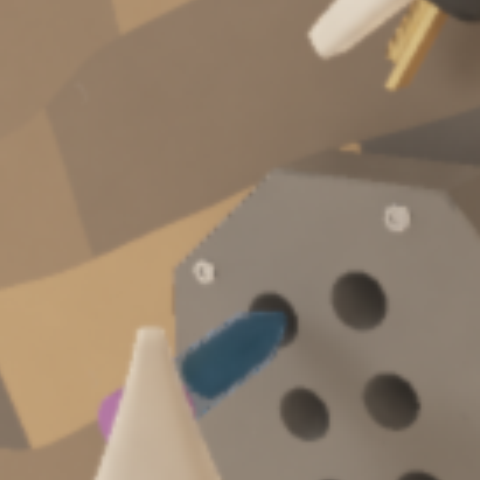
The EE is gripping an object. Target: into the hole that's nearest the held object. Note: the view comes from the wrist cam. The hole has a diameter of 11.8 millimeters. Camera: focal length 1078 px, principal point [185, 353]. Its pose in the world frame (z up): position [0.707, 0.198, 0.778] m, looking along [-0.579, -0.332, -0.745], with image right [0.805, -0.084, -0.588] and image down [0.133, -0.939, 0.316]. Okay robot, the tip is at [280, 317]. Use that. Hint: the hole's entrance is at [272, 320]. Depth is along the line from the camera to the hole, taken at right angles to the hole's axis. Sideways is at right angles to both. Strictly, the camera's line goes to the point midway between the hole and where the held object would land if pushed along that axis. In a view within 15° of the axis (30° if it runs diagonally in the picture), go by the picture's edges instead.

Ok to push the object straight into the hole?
Not yet. Swing the object's back end 5° toward the top of the picture and 4° nearer to the camera, pivoting on its tip. Move the object 3.5 mm further from the camera. Then guide it straight in.

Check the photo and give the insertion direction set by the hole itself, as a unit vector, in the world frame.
[0.00, 0.00, -1.00]

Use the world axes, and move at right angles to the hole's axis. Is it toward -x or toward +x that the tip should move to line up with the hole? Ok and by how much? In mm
3.2 mm -x

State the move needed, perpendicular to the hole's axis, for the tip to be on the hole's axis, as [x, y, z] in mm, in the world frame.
[-3.2, -1.6, 0.0]

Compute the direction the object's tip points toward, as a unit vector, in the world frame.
[0.01, 0.11, -0.99]

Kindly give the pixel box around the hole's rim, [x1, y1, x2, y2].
[248, 292, 298, 348]

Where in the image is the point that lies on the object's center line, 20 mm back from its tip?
[223, 360]

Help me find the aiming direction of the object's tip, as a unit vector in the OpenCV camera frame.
[0.58, -0.41, 0.70]

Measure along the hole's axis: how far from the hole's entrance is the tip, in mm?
2.0 mm

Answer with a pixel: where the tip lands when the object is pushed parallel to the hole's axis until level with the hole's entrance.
[286, 314]
